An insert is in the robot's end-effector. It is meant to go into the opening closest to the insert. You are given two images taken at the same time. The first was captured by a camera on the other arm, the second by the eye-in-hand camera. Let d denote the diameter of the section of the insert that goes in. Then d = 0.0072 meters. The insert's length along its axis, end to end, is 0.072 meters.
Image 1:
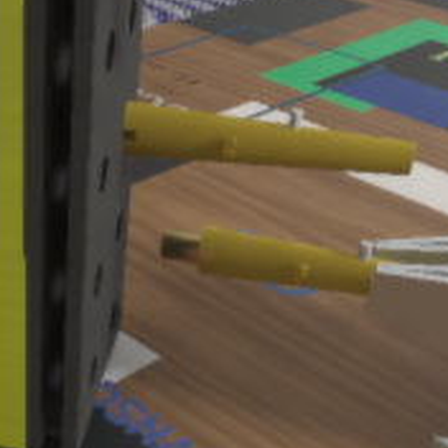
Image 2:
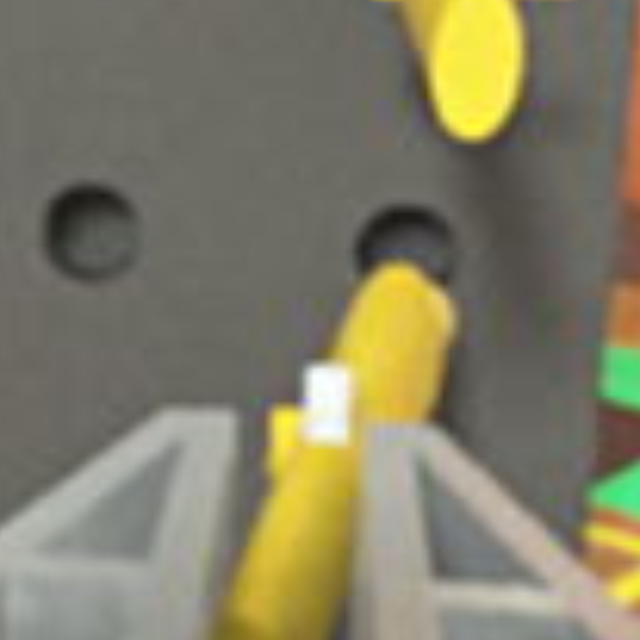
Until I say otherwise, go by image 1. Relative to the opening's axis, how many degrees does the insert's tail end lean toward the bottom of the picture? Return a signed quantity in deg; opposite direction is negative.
2
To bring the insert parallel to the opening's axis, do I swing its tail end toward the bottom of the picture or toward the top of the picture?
Up
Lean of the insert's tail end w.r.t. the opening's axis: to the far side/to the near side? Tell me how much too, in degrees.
8° to the near side
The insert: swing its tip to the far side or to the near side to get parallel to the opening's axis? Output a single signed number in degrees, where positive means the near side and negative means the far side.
8
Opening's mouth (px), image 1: (118, 228)
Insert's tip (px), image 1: (164, 243)
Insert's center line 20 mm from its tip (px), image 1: (246, 256)
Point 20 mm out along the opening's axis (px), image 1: (200, 238)
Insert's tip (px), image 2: (406, 324)
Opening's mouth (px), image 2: (406, 253)
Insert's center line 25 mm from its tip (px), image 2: (366, 413)
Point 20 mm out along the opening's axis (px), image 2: (413, 323)
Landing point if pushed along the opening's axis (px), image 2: (402, 284)
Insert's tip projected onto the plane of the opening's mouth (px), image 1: (118, 237)
